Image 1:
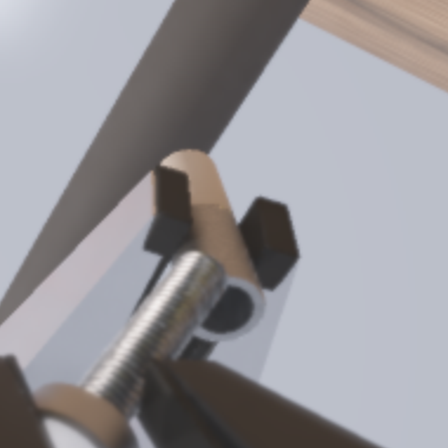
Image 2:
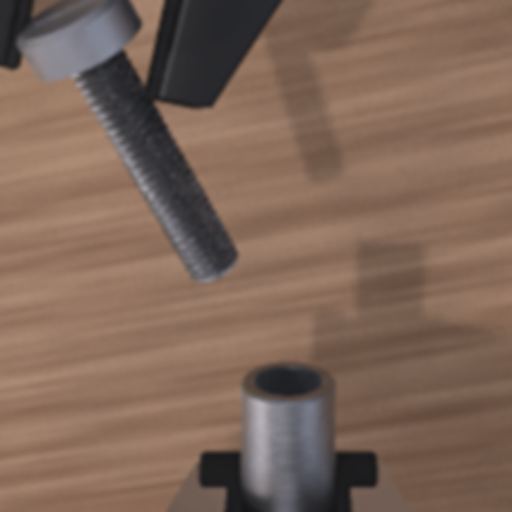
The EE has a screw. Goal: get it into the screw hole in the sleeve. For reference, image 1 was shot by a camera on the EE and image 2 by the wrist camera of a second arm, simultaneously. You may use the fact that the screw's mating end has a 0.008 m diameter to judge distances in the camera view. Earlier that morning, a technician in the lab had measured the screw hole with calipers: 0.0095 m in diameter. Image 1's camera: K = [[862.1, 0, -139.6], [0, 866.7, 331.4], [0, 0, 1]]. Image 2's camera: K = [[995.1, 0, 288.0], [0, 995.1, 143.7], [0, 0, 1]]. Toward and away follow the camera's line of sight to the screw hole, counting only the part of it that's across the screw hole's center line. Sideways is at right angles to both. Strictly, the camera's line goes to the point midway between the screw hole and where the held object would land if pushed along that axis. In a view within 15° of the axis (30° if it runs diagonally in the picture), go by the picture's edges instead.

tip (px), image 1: (202, 273)
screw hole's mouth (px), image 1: (223, 309)
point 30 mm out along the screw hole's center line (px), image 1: (256, 423)
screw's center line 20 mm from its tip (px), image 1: (143, 351)
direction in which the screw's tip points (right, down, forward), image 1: [0.62, -0.56, 0.56]
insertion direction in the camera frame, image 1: [0.20, -0.54, 0.82]
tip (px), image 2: (215, 265)
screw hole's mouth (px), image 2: (288, 380)
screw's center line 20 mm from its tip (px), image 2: (152, 156)
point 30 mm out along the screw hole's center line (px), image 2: (288, 168)
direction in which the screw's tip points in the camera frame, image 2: [0.40, 0.80, 0.44]
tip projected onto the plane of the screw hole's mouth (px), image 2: (217, 348)
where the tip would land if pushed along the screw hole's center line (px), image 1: (191, 234)
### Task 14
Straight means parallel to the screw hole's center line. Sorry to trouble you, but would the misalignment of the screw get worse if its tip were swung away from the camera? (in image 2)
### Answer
Yes
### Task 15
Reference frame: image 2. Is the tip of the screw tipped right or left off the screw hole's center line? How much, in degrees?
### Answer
24 deg right
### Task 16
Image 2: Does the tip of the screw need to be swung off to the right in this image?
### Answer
No.
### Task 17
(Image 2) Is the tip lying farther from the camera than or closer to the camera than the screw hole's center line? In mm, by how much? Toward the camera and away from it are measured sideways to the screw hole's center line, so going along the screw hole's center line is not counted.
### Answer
11 mm farther
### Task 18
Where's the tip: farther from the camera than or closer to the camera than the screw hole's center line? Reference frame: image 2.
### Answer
farther
